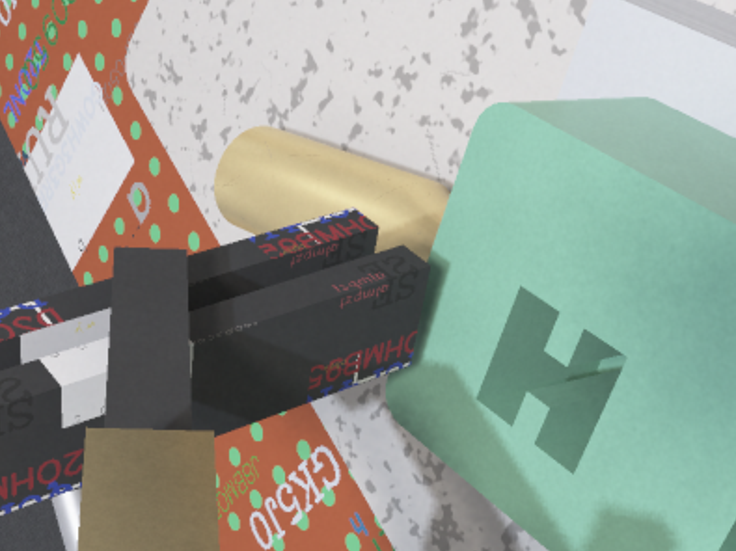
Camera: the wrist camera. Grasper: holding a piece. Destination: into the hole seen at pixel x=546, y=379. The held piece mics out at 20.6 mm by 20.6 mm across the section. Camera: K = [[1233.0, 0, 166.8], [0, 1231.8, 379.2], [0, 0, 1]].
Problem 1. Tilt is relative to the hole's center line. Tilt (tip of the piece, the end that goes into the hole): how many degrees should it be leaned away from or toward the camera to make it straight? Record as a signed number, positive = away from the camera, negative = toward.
8°
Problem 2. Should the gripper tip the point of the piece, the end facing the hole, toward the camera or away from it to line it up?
Away from it
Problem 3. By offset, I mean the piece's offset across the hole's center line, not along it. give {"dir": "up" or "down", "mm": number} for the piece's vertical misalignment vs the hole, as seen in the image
{"dir": "up", "mm": 20}
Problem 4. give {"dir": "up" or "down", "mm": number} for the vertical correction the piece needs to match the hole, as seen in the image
{"dir": "down", "mm": 20}
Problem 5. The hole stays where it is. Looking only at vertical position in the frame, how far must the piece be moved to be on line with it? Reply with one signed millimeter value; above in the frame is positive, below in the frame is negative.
-20 mm
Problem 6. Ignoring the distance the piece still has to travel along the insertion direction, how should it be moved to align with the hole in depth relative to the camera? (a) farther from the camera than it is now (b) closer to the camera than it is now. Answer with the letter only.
b
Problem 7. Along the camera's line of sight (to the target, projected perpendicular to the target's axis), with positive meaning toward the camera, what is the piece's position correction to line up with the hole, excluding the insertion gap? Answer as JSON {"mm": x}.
{"mm": 26}
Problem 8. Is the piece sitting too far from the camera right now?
Yes
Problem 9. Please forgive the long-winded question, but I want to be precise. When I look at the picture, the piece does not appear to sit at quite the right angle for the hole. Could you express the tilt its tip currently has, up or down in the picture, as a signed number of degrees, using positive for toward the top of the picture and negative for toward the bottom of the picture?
+7°
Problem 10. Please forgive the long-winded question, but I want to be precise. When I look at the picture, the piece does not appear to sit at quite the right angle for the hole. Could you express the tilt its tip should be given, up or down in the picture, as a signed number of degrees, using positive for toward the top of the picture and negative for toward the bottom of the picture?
-7°
